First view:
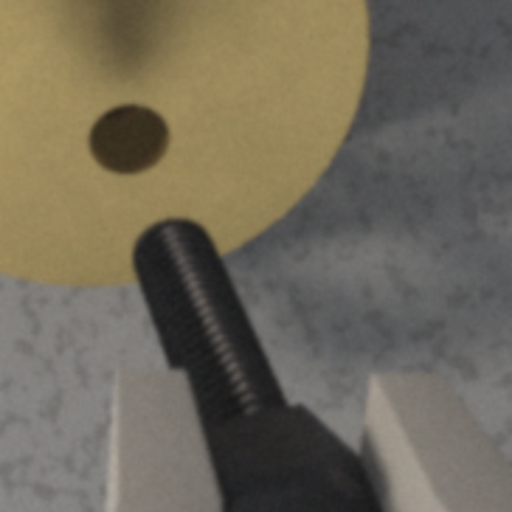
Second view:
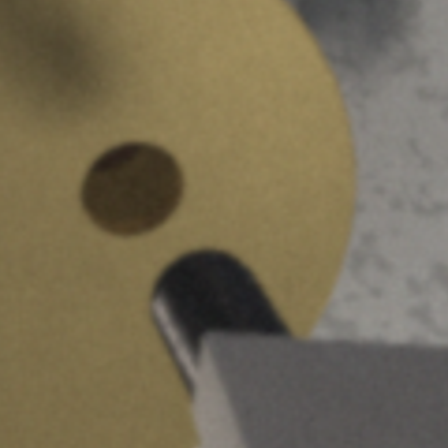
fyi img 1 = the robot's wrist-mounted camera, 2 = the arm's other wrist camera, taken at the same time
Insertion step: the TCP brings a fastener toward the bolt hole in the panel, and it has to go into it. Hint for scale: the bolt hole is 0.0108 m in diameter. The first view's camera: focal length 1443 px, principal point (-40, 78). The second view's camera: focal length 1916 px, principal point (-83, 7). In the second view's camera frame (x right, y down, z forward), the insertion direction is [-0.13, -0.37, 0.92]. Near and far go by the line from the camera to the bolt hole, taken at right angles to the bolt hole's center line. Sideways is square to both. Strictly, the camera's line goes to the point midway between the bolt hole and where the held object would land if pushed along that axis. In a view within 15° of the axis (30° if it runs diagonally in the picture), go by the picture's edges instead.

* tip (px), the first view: (171, 251)
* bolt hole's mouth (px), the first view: (129, 139)
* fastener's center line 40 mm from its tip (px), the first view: (268, 488)
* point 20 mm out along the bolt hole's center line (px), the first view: (147, 224)
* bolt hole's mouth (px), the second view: (132, 189)
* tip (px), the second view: (202, 296)
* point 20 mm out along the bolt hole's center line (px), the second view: (183, 288)
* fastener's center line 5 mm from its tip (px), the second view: (216, 321)
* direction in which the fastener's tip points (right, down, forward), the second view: [-0.10, -0.29, 0.95]
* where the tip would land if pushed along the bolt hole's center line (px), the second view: (135, 170)
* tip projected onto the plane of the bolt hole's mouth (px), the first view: (145, 140)

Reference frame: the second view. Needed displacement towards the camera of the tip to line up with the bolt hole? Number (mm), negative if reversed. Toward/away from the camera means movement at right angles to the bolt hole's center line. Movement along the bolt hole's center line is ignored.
-1.8

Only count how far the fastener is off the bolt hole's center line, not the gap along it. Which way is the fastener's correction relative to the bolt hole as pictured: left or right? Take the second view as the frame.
Left

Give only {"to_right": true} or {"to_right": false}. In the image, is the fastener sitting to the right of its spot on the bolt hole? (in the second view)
{"to_right": true}

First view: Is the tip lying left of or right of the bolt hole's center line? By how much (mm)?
right, 2.1 mm

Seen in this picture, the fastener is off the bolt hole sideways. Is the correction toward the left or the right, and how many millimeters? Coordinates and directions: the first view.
Toward the left, 2.1 mm
